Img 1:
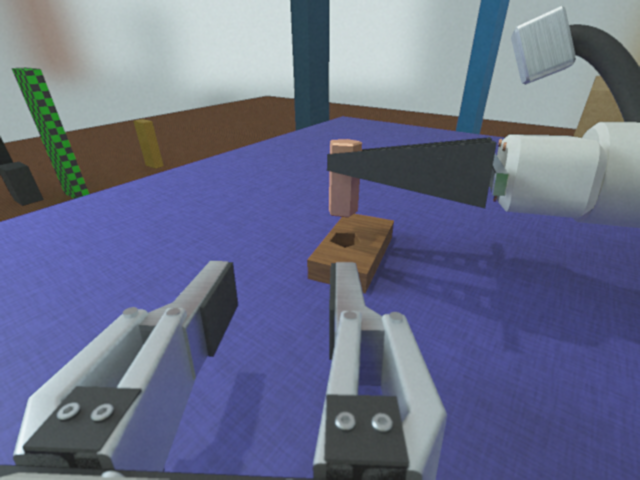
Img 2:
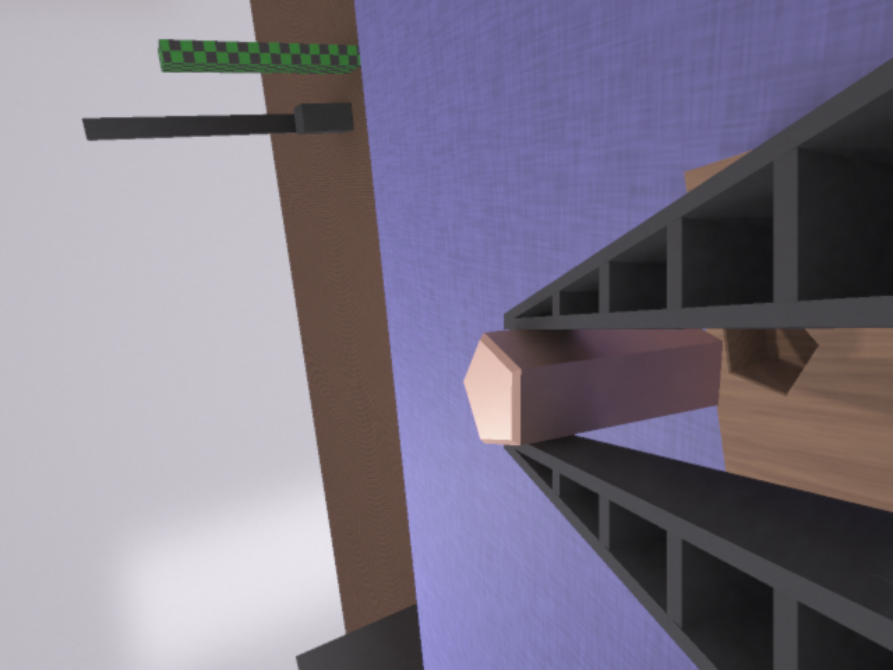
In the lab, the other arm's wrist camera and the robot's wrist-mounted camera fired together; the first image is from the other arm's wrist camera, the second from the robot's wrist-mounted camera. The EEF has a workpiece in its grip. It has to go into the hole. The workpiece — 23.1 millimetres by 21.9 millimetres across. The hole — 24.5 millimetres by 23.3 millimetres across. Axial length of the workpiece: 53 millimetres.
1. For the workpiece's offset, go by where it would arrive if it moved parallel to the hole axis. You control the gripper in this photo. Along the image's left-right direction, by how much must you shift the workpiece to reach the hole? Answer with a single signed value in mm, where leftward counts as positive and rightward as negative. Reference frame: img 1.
-3.1 mm

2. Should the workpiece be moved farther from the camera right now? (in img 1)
No

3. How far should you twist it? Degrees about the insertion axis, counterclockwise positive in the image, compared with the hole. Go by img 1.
-27

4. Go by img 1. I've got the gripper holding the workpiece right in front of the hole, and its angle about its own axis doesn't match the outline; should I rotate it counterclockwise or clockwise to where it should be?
Rotate it 27° clockwise.

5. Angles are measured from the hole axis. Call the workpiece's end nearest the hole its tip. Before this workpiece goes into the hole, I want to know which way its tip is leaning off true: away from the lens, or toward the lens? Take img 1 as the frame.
Toward the lens
